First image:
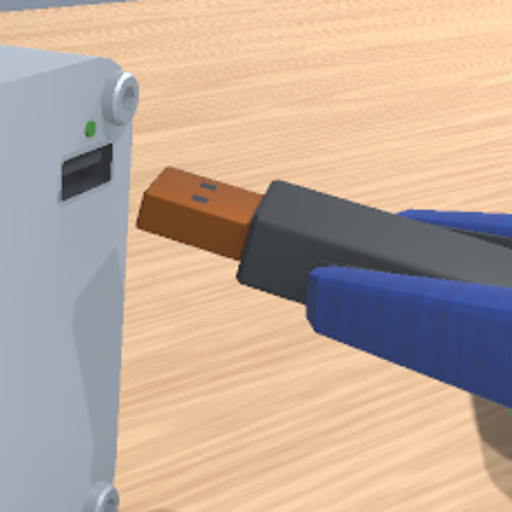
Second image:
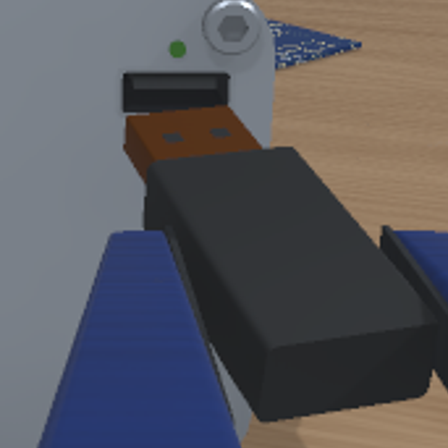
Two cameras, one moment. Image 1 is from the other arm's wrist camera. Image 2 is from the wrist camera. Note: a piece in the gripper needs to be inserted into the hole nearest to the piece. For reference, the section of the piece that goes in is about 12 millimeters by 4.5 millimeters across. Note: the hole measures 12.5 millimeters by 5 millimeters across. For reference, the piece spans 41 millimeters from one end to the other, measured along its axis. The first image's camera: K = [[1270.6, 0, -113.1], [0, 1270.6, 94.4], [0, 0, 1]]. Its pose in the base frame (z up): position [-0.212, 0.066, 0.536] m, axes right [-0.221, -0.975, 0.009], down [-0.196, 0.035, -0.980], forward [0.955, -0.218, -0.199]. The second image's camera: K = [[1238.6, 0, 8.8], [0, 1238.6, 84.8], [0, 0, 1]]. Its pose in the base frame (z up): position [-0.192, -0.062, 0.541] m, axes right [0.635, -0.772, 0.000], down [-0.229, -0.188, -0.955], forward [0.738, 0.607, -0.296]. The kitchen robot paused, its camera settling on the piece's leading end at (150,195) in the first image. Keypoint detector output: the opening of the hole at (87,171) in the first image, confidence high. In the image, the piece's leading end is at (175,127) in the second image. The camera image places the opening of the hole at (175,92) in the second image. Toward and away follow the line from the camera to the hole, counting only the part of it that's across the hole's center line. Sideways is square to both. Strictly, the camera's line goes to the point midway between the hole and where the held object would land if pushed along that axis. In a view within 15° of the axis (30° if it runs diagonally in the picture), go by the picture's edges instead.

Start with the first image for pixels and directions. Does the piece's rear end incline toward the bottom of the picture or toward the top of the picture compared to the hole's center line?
Down
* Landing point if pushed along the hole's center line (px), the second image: (166,101)
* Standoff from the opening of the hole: 8.9 mm
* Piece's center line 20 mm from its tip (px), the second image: (248,229)
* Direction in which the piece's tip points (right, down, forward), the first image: [-0.89, -0.27, 0.35]
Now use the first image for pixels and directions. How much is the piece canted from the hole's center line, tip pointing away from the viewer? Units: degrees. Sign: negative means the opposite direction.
-16
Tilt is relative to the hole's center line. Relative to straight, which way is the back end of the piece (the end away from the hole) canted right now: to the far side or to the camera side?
Far side
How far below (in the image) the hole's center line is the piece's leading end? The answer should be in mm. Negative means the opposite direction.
1.4
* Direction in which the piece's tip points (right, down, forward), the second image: [-0.23, -0.46, 0.85]
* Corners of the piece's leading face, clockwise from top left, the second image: (125,114), (229,104), (224,139), (122,150)
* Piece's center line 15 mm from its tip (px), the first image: (281,236)
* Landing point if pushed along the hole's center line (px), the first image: (82,182)
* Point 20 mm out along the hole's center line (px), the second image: (200,152)
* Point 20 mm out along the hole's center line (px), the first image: (246,201)
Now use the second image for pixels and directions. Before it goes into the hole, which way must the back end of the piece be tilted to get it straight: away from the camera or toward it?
The back end must be tilted 16° toward the camera.
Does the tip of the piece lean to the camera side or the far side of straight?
It leans to the camera side, by 16°.
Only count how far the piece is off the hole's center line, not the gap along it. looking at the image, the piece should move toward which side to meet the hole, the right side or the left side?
the right side
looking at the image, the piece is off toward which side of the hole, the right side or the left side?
the left side
